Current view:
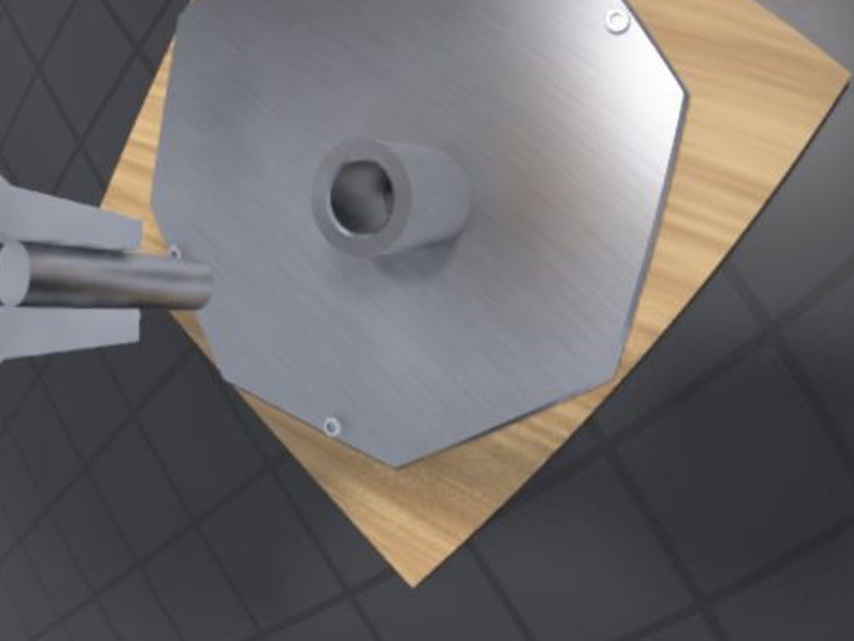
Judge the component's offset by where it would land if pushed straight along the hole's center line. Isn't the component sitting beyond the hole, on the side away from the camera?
Yes
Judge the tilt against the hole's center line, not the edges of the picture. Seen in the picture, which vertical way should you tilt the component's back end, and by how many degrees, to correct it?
Down, 8°
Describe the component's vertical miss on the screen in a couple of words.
Too far down
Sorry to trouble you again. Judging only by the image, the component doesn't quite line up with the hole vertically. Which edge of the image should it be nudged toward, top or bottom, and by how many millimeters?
Top, 12.3 mm
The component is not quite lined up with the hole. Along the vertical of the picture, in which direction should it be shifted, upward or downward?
Upward
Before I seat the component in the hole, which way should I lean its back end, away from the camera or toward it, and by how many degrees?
Away from the camera, by 4 degrees.
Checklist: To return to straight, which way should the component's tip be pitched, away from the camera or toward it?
The tip should be pitched 4° toward the camera.
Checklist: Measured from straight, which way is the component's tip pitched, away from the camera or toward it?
The tip is pitched 4° away from the camera.
